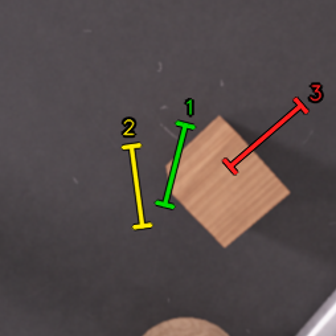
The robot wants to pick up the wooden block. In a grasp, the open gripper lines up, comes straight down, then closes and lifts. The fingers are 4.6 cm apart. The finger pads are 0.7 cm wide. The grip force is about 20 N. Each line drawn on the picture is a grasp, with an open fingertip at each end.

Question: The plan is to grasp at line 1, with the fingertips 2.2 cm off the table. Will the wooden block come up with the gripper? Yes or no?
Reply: No
